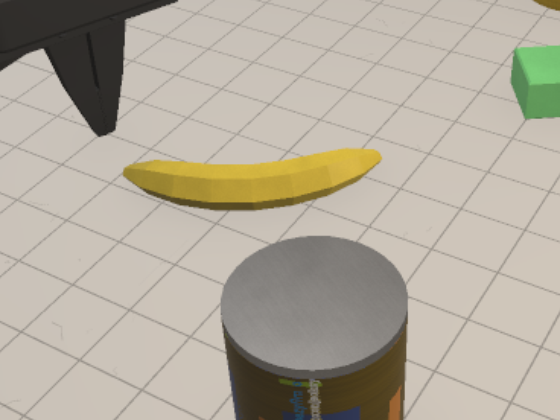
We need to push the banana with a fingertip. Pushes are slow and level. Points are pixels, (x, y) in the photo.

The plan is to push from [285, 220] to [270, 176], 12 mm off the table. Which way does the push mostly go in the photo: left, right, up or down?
up

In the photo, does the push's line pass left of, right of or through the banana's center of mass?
Right of it

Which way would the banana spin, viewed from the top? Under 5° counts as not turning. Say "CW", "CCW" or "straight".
CCW
